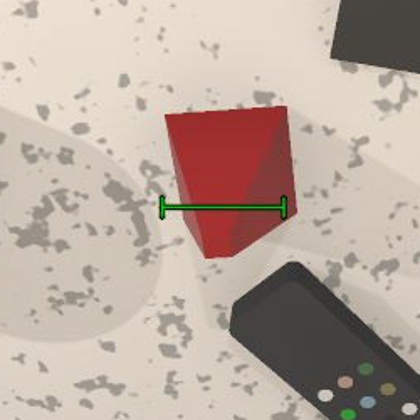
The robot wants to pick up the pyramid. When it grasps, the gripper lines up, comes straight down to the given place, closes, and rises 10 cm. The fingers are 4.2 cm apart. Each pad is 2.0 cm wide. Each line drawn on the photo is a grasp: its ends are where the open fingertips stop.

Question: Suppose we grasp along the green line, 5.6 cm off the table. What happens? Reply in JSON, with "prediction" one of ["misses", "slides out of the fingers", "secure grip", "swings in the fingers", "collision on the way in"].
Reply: {"prediction": "secure grip"}
